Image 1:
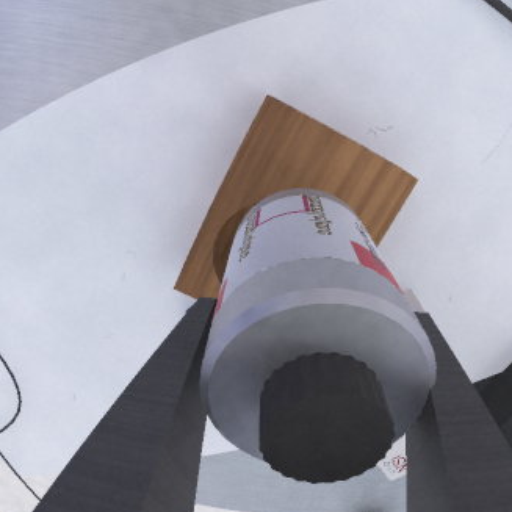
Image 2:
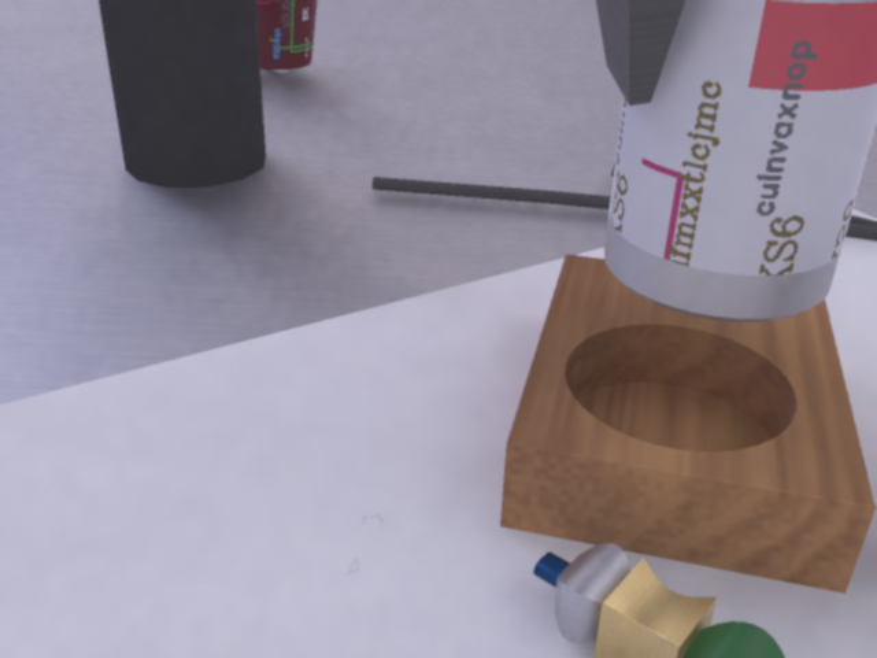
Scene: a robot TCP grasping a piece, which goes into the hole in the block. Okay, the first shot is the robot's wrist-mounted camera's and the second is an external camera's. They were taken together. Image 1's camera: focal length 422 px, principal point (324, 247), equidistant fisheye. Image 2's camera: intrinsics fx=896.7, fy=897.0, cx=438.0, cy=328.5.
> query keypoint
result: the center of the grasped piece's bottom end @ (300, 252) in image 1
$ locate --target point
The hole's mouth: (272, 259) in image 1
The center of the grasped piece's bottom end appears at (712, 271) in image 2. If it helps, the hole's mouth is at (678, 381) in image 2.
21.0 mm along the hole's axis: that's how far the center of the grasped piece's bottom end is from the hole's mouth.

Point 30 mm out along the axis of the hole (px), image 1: (272, 292)
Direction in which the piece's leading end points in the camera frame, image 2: [-0.02, 0.86, 0.51]
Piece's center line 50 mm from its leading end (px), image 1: (310, 325)
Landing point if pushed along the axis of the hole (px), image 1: (298, 233)
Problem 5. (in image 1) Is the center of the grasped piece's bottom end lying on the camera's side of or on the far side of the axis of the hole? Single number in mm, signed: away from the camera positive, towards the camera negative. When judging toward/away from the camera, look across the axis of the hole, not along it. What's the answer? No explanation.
-11.0
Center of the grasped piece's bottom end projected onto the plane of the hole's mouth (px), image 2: (697, 350)
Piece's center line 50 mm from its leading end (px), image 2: (757, 47)
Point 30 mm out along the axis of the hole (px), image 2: (700, 262)
